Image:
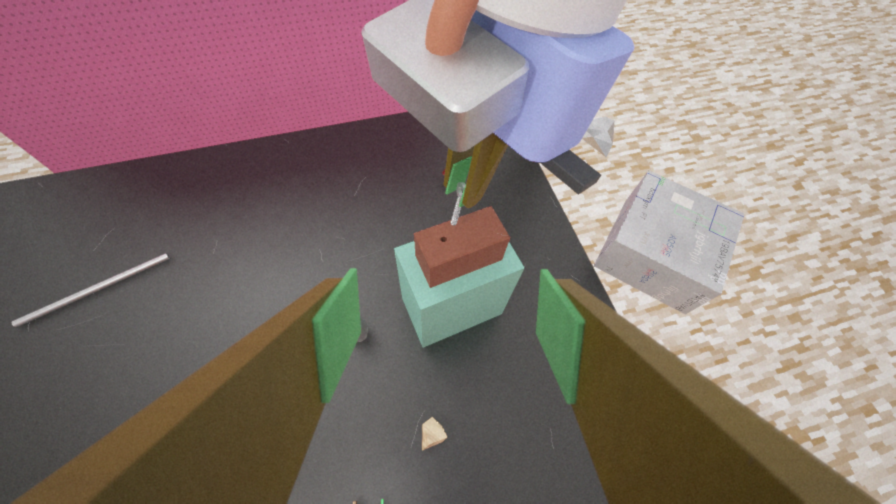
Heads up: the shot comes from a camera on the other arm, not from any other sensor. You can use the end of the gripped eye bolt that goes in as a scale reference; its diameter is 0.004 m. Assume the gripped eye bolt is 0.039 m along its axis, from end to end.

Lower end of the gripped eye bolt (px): (453, 223)
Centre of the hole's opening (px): (443, 239)
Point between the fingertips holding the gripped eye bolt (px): (461, 196)
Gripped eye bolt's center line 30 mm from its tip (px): (461, 194)
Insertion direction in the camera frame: [-0.04, 0.48, 0.88]
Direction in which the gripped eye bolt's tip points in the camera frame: [-0.16, 0.55, 0.82]
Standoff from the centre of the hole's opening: 12.2 mm
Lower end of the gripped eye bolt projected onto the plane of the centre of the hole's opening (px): (452, 232)
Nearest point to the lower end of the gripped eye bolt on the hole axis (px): (444, 230)
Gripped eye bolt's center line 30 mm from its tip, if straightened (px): (456, 197)
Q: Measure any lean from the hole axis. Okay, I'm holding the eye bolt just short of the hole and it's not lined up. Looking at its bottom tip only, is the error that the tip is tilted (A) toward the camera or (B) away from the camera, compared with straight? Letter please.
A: A
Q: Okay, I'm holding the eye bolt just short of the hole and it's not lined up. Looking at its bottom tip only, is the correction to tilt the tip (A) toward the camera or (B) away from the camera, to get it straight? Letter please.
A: B
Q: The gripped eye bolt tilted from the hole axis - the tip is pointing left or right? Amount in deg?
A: Left, 6°
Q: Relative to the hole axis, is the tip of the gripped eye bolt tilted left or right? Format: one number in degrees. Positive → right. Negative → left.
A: -6
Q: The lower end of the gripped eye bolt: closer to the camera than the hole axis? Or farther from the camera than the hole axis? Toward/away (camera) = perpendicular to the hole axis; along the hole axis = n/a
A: Farther
